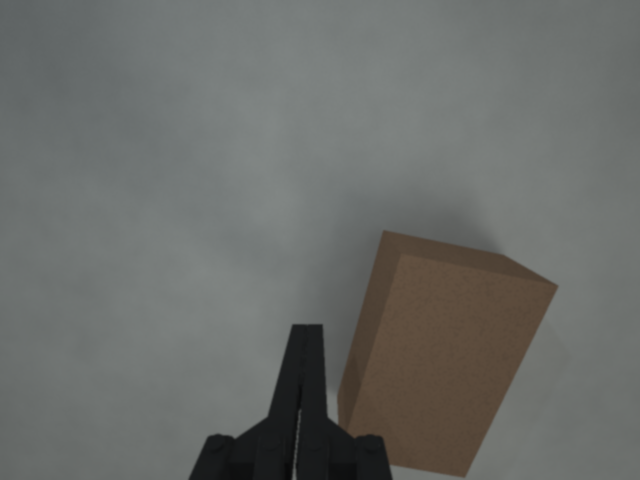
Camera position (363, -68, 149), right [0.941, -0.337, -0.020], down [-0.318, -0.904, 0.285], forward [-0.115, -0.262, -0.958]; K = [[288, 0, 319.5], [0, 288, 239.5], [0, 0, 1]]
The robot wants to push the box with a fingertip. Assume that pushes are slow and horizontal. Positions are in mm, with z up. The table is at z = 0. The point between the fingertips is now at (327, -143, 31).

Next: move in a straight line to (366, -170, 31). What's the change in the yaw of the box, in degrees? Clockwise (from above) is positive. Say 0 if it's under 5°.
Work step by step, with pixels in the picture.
The push goes from (307, 334) to (402, 358).
In the picture, it goes mostly right.
The center of mass is at (423, 353). Projected to the push's height, it's at (431, 368).
The push's line passes through the center of mass.
Pushing right, through the center of mass, slides it with almost no turn.
Answer: 0
